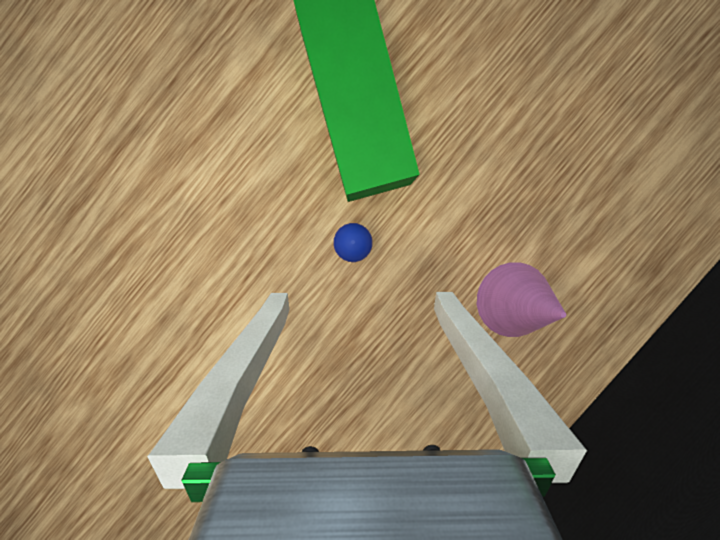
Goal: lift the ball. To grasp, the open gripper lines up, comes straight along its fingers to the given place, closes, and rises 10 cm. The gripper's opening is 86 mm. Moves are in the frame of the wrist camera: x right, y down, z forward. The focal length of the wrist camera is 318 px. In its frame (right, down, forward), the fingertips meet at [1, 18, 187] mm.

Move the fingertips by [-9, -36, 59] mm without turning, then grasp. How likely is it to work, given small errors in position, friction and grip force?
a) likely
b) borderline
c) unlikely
c

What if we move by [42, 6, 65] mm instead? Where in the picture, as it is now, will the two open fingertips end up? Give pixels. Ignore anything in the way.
[360, 300] and [469, 300]

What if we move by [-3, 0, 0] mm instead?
[283, 301] and [429, 300]
